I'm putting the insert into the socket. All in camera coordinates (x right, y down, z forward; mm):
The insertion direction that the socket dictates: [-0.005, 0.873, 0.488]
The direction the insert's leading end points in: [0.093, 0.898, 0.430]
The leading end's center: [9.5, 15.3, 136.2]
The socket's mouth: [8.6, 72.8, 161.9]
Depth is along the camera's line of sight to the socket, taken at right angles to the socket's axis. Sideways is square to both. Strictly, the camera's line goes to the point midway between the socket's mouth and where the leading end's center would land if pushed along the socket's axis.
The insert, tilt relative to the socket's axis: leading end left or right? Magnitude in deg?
right, 6 deg
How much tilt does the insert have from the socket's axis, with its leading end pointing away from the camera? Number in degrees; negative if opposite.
-3
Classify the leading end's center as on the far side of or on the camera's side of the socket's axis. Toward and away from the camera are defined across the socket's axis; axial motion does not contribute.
far side
